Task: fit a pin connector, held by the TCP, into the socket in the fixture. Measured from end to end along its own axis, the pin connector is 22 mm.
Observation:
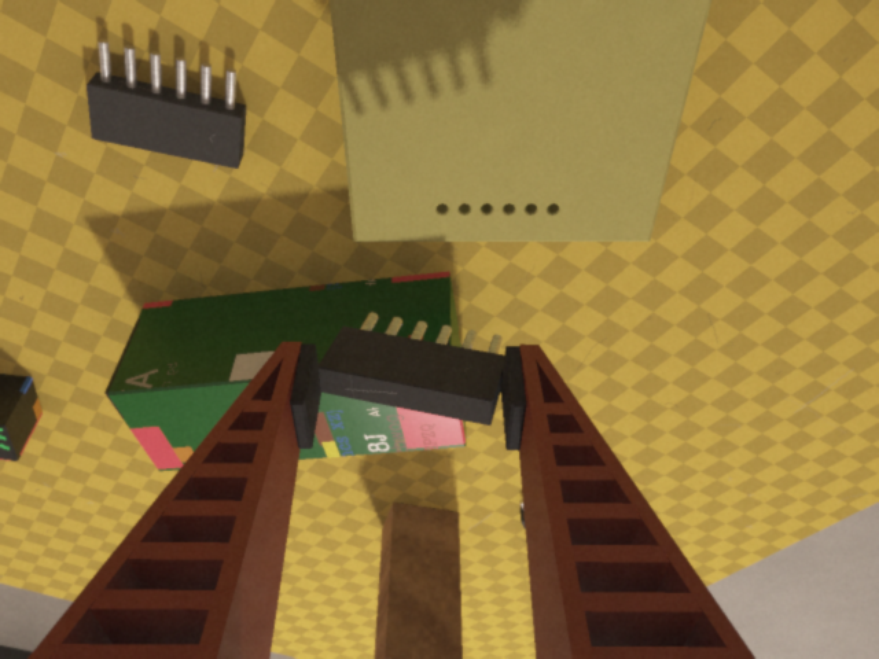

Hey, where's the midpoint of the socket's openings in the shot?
x=497, y=209
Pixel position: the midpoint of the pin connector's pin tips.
x=434, y=327
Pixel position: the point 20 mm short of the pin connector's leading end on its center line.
x=405, y=390
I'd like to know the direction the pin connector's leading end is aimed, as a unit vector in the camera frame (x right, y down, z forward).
[0.25, -0.56, 0.79]
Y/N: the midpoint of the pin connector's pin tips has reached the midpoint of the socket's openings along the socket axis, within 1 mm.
no
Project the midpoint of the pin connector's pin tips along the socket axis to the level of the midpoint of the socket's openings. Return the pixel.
x=434, y=225
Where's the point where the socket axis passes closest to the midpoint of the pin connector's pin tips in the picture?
x=508, y=310
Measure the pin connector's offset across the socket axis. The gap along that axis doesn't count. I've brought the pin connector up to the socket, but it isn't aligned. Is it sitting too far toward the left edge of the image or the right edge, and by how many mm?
The left edge, 14.7 mm
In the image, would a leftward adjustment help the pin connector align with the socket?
No
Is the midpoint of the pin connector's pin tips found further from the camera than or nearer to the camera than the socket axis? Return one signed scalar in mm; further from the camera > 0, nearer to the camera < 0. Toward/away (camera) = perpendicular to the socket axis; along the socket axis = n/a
3.6
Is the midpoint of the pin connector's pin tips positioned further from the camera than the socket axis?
yes
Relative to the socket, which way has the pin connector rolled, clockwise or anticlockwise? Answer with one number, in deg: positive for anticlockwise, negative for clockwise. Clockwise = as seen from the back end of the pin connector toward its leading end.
-0.8
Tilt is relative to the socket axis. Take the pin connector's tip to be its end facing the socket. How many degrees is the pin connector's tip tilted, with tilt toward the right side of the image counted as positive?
13.8°
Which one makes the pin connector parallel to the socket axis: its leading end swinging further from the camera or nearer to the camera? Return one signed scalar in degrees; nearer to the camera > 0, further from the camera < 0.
9.4
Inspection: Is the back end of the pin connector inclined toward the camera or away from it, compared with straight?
The back end is inclined 9.4° toward the camera.
